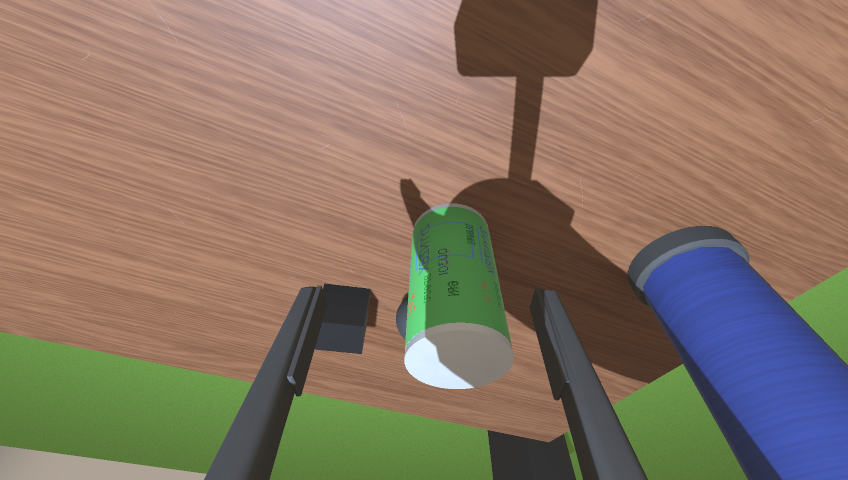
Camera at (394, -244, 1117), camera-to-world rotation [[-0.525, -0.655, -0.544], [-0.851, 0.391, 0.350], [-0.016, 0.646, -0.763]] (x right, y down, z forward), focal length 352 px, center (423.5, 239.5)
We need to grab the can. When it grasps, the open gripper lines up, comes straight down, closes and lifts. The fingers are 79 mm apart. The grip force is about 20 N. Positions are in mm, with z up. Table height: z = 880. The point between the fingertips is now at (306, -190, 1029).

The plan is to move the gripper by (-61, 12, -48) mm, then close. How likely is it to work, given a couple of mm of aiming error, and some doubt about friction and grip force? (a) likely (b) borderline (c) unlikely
c

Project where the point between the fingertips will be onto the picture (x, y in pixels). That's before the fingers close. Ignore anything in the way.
(465, 298)

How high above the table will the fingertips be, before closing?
100 mm
